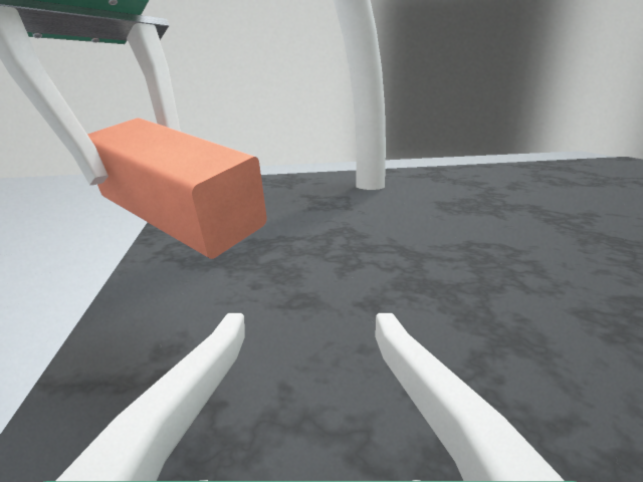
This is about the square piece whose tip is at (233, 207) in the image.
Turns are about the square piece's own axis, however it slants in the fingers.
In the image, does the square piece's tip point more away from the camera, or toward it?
Toward
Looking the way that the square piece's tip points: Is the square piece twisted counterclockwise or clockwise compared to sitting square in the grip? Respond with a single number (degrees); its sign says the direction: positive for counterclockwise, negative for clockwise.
-13
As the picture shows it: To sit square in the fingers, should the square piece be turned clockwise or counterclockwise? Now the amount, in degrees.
13° clockwise
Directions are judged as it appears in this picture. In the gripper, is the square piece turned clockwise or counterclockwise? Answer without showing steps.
Counterclockwise
